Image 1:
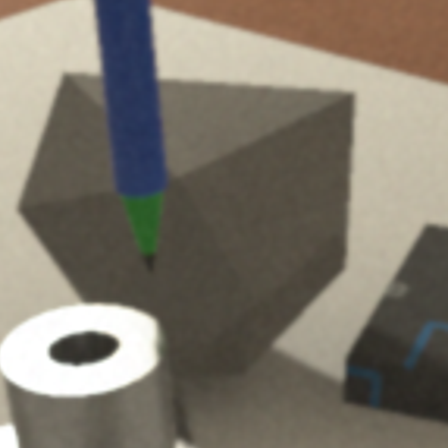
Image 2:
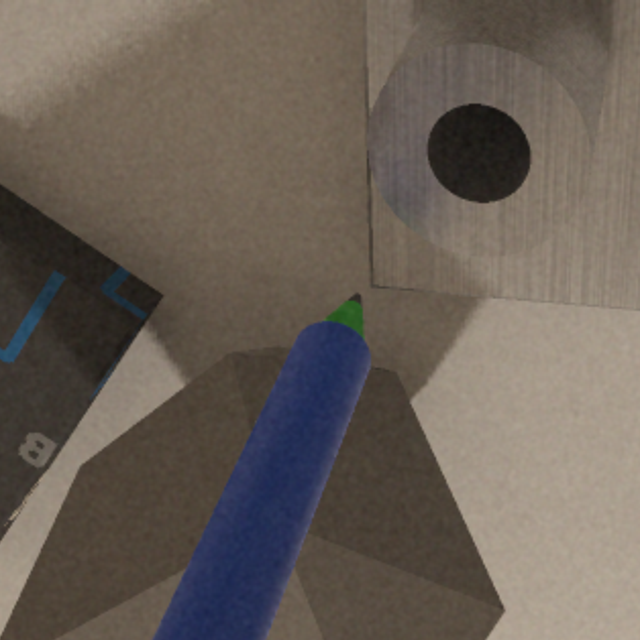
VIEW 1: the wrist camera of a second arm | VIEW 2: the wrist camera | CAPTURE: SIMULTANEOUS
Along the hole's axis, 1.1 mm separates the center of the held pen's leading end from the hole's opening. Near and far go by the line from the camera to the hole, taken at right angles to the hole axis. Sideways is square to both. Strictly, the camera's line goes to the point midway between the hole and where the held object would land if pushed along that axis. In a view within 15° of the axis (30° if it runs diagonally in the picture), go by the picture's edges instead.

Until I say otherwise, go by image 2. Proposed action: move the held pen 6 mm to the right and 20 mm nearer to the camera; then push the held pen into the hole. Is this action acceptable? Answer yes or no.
Yes. It's already straight, so go ahead.
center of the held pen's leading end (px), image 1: (150, 271)
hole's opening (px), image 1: (83, 348)
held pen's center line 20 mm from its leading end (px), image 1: (137, 145)
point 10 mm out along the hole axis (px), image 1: (74, 284)
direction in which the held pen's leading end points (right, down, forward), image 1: [0.07, 0.82, 0.56]
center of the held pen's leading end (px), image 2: (357, 296)
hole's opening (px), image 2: (479, 154)
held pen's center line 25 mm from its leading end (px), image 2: (308, 410)
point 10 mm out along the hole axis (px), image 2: (466, 191)
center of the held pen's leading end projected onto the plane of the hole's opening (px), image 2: (359, 292)
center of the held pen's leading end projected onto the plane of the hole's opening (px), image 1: (150, 277)
